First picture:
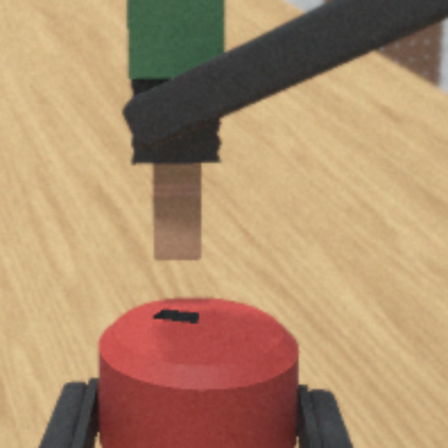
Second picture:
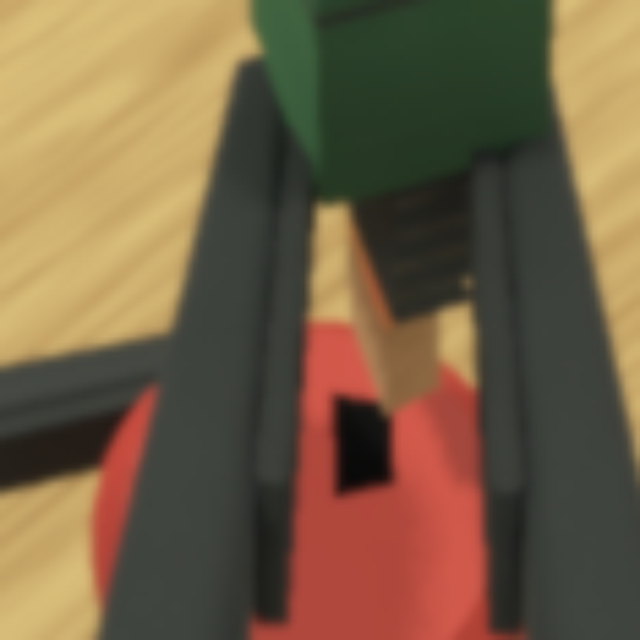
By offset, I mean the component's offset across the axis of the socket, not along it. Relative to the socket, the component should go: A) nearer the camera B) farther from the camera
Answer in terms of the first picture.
A

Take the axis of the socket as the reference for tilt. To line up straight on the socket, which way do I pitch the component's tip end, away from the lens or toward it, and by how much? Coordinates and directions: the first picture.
Away from the lens, 2°

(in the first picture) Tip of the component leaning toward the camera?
Yes

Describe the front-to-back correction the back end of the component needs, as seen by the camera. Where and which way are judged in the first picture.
Leaning toward the camera
